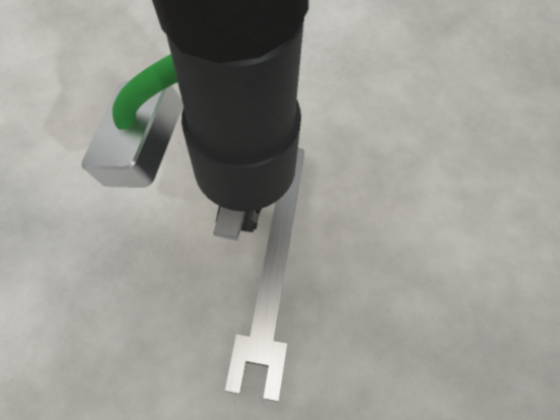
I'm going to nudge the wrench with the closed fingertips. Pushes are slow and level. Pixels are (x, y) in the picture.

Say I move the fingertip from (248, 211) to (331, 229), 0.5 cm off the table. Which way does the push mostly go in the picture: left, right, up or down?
right

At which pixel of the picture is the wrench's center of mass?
(273, 271)

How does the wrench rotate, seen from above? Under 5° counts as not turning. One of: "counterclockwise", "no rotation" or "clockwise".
clockwise
